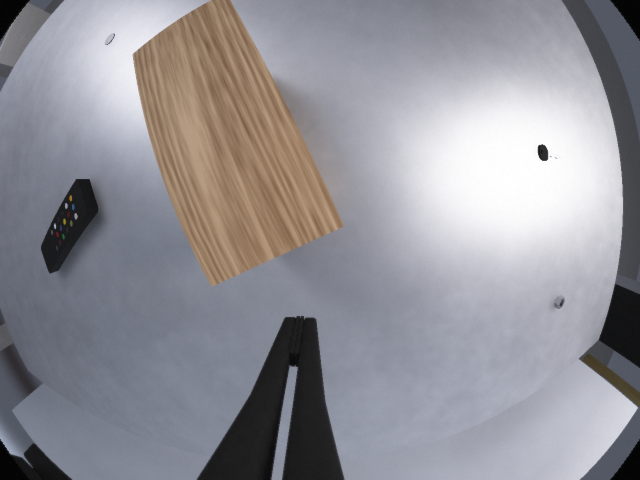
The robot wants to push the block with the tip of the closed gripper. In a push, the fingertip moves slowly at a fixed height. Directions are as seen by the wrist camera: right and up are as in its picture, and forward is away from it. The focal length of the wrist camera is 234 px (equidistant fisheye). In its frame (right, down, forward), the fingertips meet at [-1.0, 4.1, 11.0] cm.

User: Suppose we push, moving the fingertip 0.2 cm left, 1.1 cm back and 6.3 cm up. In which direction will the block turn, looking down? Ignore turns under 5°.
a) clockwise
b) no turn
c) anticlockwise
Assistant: c
